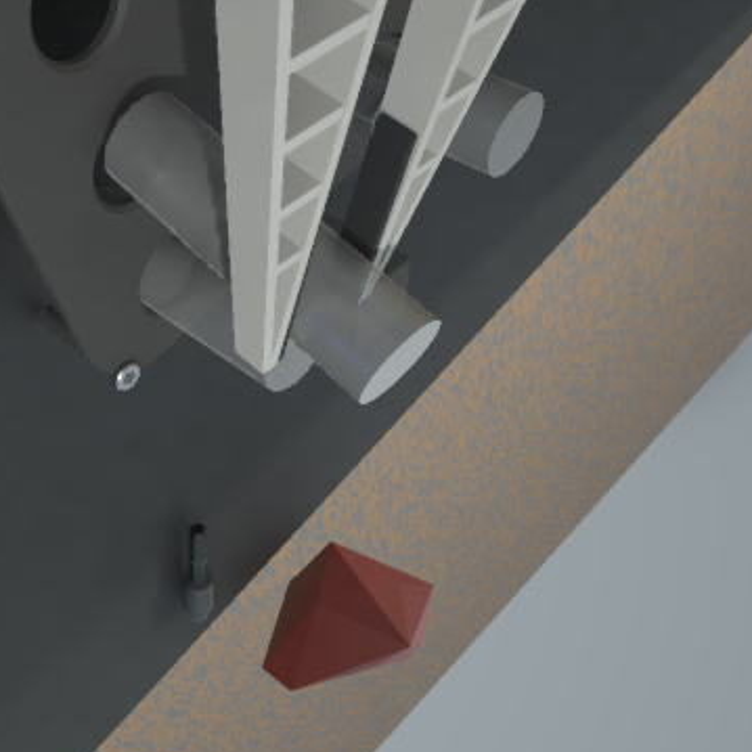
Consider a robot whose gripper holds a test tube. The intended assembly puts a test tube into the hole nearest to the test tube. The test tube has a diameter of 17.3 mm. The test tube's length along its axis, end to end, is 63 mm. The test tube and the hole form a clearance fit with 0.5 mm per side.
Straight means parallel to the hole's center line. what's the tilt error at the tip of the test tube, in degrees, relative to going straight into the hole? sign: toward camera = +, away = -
+10°
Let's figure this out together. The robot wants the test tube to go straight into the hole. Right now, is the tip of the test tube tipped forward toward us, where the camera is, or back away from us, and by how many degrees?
Forward toward us, 10 degrees.
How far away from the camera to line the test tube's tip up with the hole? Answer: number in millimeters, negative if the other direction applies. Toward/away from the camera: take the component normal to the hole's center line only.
5
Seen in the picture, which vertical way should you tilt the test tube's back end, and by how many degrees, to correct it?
Up, 10°
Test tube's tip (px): [137, 133]
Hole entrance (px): [134, 161]
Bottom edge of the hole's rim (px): [111, 206]
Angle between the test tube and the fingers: 94°
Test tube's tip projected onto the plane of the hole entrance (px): [129, 128]
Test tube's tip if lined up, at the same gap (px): [141, 165]
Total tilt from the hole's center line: 14°
